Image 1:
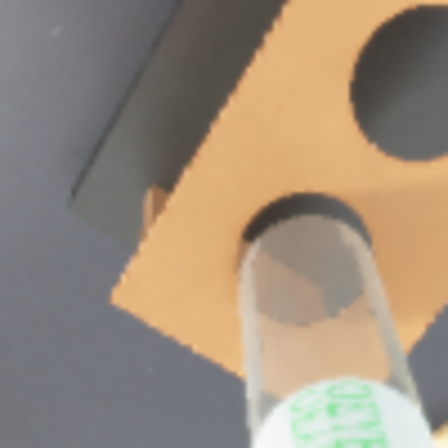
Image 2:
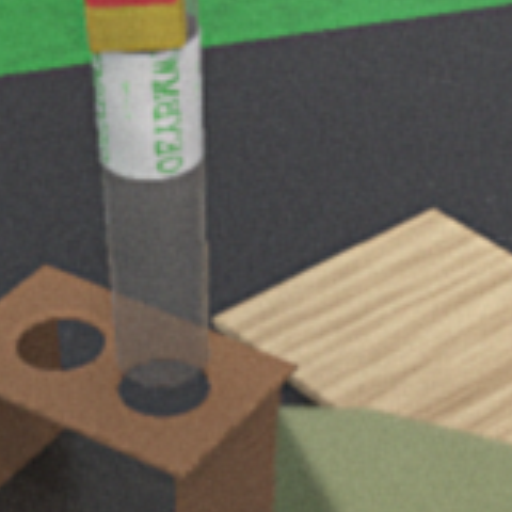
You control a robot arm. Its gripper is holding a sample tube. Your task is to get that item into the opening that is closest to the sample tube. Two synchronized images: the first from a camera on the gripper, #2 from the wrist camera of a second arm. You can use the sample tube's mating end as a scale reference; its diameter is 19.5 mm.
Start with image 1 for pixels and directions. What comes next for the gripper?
It's lined up and straight, so slide it straight in.
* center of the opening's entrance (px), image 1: [305, 263]
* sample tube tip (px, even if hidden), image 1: [307, 281]
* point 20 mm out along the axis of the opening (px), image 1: [316, 320]
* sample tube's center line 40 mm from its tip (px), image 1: [333, 415]
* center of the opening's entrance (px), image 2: [163, 384]
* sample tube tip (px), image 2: [163, 360]
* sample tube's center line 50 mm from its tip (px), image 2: [152, 154]
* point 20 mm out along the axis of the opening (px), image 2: [160, 308]
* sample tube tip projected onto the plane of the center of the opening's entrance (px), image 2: [164, 384]
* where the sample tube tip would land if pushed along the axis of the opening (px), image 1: [303, 264]
